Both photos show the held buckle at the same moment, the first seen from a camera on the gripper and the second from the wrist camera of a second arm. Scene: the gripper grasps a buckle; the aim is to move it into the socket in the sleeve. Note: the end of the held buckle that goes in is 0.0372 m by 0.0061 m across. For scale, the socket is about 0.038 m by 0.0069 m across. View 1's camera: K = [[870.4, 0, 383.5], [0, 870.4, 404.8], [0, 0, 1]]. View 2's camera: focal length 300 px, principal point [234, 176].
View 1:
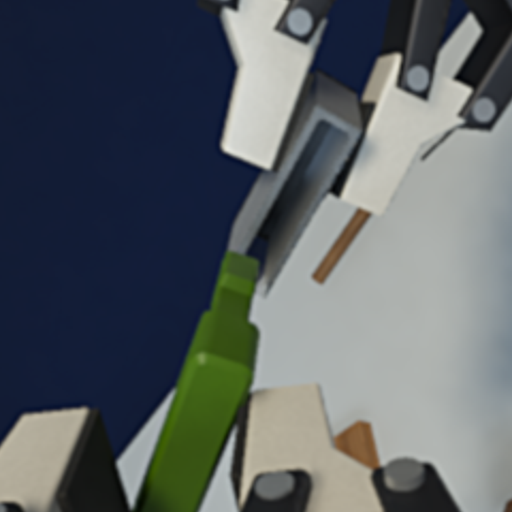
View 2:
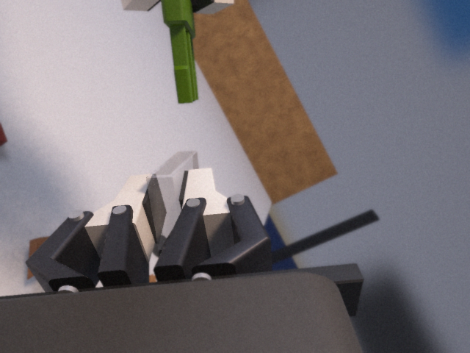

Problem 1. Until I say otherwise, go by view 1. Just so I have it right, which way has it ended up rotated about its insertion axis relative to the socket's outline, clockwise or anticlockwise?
Anticlockwise
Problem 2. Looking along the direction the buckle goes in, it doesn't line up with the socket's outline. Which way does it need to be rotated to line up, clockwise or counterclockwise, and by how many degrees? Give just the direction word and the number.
clockwise 8
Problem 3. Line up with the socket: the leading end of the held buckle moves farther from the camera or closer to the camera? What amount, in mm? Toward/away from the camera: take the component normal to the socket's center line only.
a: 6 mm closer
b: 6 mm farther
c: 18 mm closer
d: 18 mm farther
c
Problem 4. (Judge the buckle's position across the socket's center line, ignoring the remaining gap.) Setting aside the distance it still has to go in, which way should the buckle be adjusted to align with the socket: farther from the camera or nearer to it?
Nearer
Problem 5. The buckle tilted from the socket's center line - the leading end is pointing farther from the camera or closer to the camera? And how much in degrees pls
1° closer
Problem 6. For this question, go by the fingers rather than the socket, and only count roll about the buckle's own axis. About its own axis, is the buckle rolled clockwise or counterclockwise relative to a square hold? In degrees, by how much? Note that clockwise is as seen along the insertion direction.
29° clockwise
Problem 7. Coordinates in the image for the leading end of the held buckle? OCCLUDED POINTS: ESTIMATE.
[215, 331]
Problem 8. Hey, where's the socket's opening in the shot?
[289, 207]
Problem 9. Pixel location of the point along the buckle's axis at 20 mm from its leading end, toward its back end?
[202, 387]
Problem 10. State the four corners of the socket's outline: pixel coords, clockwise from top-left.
[320, 116], [351, 135], [261, 290], [232, 275]
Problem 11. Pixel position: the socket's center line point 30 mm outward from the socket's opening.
[284, 267]
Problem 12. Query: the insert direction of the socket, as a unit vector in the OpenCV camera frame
[-0.06, -0.54, 0.84]
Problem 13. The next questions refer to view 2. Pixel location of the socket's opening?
[175, 161]
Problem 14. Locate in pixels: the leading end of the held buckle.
[189, 101]
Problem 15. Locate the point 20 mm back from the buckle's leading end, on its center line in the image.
[184, 56]
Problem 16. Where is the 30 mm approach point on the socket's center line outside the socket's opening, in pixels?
[165, 89]
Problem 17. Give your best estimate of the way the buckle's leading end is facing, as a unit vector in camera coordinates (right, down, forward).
[0.07, 0.96, 0.29]
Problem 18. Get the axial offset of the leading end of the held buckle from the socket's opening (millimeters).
24
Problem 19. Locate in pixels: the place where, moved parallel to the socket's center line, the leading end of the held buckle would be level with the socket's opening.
[195, 150]
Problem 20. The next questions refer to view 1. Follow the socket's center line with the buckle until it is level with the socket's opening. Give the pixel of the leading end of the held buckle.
[226, 279]
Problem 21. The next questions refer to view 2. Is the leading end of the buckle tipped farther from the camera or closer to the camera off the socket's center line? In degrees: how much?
1° closer
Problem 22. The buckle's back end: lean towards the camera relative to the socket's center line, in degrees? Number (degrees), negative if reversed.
-1
